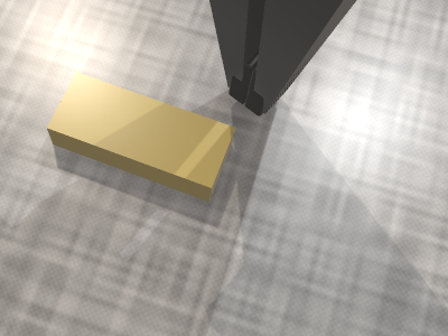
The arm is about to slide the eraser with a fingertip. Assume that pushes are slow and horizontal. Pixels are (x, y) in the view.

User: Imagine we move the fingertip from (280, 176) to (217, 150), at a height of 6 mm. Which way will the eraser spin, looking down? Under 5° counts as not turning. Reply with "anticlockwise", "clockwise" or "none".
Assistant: none
